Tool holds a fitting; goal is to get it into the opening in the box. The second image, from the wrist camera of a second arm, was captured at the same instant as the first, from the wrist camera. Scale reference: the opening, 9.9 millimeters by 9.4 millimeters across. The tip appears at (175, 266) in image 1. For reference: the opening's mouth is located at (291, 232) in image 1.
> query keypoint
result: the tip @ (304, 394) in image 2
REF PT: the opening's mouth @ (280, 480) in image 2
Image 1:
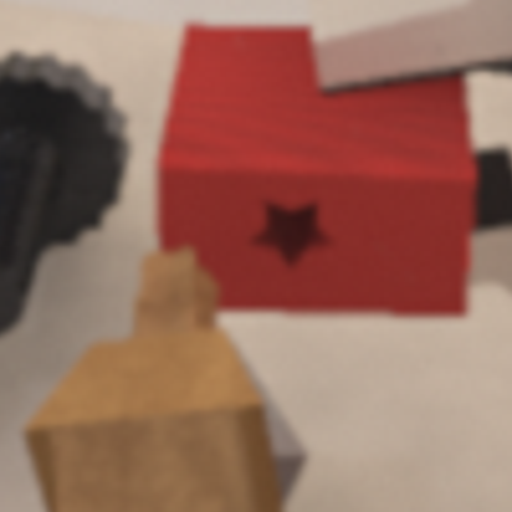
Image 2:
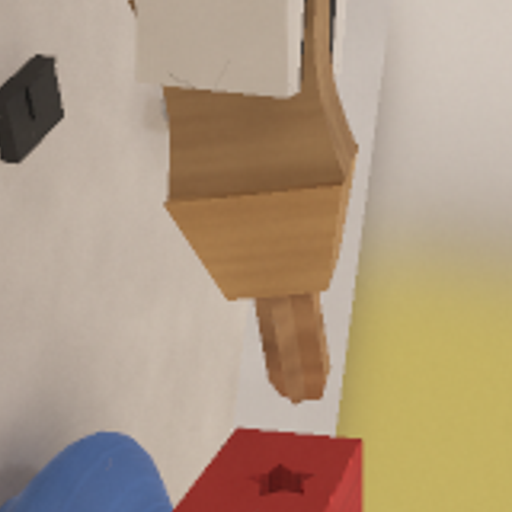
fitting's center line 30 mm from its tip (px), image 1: (164, 477)
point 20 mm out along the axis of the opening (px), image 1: (283, 340)
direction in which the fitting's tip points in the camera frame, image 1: [-0.05, -0.57, 0.82]
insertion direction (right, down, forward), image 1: [0.01, -0.46, 0.89]
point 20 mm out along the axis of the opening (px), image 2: (277, 342)
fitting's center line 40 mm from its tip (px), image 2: (258, 120)
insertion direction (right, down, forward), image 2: [0.00, 0.95, 0.31]
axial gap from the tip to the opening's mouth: 7 mm
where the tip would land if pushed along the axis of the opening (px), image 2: (305, 441)
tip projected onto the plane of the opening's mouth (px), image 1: (181, 229)

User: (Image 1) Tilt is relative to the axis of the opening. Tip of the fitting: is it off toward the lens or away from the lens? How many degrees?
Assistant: Toward the lens, 7°

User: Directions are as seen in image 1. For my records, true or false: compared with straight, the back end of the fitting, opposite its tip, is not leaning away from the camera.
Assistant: False

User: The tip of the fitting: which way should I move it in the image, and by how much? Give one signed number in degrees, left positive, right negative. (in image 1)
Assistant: -4°
